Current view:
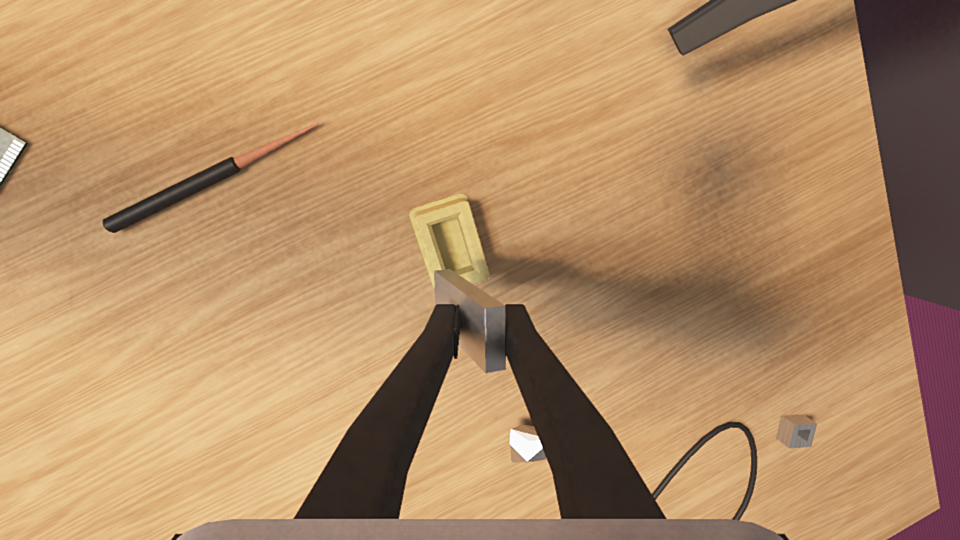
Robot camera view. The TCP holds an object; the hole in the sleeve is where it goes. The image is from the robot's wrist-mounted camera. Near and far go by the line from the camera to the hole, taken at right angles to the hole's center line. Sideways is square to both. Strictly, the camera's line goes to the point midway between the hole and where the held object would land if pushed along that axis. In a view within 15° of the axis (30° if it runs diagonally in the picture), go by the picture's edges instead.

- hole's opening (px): (453, 248)
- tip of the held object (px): (442, 294)
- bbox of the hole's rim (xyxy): [431, 216, 475, 279]
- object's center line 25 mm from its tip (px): (460, 309)
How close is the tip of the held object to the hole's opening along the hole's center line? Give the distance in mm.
Can't tell exactly from nearly end-on: probably 20 to 45 mm. A side view would settle it.
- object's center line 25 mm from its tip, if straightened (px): (450, 313)
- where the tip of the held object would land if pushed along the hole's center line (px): (434, 274)
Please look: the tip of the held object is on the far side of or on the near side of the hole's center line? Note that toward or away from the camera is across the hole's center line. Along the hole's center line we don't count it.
far side
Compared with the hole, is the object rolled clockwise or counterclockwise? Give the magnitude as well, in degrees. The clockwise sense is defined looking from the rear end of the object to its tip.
15.9° clockwise
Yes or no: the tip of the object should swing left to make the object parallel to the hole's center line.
no
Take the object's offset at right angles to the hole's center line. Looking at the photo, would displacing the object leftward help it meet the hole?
No
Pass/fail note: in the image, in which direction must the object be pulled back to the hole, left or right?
Right
